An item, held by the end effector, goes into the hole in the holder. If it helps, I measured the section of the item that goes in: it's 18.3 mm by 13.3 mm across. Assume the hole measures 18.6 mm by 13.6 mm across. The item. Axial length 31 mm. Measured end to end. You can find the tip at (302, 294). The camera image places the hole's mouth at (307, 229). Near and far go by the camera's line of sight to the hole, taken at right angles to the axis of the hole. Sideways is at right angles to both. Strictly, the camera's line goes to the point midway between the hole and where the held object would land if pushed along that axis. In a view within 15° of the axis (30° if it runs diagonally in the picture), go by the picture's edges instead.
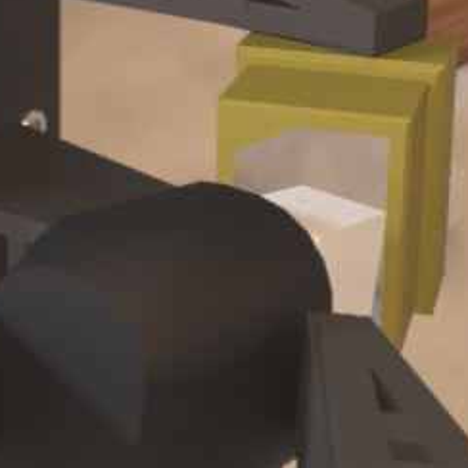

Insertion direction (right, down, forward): [0.28, -0.19, 0.94]
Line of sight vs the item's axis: 34°
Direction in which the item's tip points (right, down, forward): [0.59, -0.02, 0.81]
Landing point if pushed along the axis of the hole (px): (319, 259)
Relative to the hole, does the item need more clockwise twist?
No.
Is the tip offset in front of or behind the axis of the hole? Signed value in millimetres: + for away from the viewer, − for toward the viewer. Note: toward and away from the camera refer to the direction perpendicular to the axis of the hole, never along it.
2.0
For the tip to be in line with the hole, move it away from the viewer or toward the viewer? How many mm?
Toward, 2.0 mm
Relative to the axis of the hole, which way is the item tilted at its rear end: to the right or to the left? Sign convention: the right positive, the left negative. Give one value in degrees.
-22
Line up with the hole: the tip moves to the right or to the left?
Left
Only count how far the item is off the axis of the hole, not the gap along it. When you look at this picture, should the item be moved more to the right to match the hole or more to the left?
left
